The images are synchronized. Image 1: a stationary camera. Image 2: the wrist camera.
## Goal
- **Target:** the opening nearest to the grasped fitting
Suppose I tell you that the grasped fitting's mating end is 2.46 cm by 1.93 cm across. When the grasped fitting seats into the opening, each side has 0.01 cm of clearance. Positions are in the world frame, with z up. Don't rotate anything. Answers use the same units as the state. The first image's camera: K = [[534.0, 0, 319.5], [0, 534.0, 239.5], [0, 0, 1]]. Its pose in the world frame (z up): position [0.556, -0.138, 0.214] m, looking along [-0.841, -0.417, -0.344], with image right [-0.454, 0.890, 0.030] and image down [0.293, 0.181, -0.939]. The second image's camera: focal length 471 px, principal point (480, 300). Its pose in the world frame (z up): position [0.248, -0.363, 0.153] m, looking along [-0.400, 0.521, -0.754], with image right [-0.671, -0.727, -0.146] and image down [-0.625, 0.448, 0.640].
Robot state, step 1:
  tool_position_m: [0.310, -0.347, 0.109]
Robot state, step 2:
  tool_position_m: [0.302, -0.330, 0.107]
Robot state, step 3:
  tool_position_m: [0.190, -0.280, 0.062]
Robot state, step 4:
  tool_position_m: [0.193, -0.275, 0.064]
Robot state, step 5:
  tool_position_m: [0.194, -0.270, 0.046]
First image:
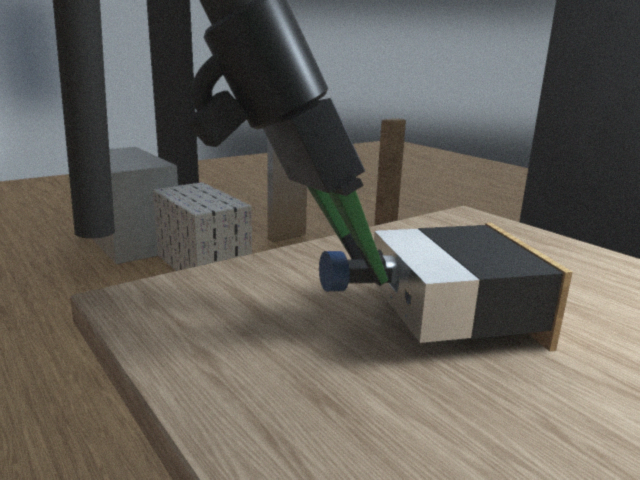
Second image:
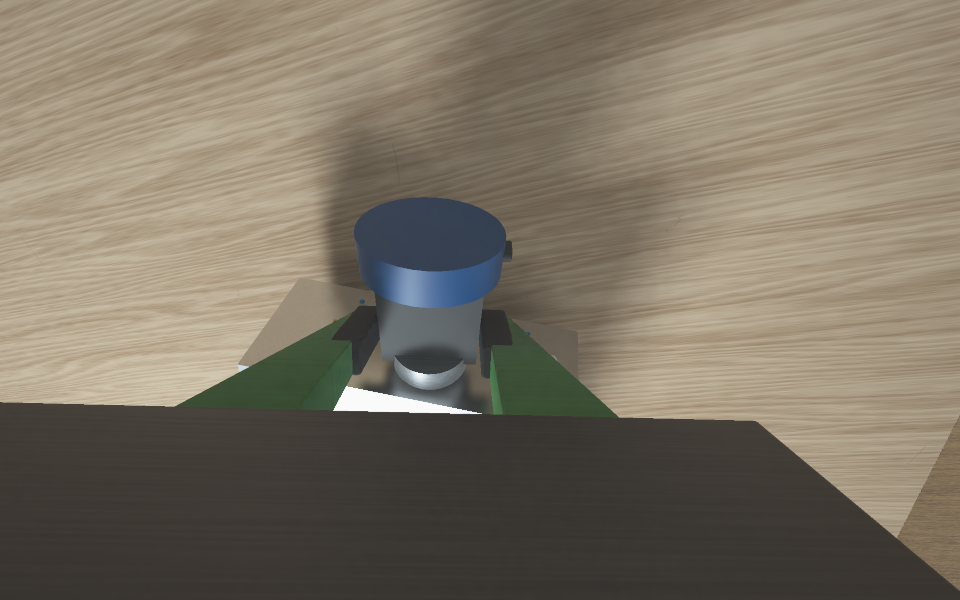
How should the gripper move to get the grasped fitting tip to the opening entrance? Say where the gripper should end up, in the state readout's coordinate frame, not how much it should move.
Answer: [0.193, -0.269, 0.038]
